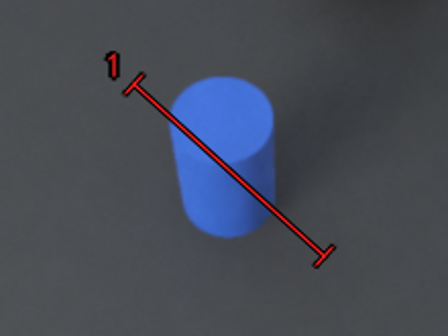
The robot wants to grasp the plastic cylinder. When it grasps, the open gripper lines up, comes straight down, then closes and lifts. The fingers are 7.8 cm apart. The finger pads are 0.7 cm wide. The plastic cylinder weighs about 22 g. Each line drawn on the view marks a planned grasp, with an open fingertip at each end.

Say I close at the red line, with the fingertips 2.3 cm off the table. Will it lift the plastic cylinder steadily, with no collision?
Yes.
